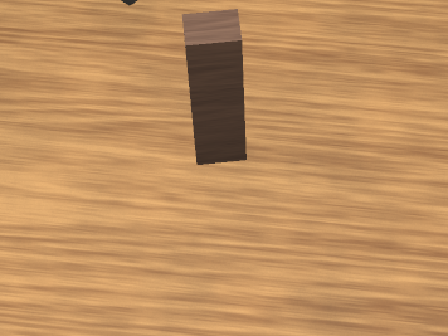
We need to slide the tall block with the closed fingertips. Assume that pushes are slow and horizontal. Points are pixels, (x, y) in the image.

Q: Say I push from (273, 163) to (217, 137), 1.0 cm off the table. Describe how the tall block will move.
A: It slides along with almost no turn.

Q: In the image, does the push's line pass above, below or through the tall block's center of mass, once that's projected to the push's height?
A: Through it

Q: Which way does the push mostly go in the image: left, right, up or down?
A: left
